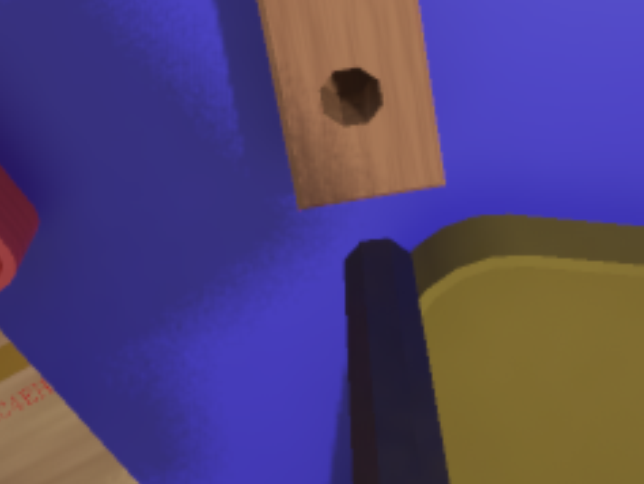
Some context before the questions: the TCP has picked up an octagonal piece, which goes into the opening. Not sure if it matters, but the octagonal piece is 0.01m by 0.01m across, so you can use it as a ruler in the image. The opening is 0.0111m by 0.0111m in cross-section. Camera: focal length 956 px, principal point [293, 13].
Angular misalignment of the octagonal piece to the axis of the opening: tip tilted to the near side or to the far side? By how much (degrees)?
Near side, 1°

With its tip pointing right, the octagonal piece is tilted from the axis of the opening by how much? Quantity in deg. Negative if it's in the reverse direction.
2

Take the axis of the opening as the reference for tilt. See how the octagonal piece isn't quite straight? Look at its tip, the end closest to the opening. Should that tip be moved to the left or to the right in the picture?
Left

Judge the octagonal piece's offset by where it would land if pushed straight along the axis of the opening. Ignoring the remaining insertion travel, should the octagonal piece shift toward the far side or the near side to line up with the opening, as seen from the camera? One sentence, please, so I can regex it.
It should shift toward the near side.

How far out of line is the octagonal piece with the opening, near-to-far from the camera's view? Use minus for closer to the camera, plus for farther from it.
+12.4 mm
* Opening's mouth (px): [351, 97]
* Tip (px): [378, 268]
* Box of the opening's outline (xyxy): [320, 68, 382, 126]
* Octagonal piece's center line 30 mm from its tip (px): [393, 405]
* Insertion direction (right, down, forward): [-0.01, -0.27, 0.96]
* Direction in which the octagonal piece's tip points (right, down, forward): [0.03, -0.29, 0.96]
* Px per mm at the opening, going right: 5.4
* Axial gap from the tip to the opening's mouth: 0.0388 m
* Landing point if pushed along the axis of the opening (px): [359, 159]
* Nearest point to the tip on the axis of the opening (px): [369, 193]
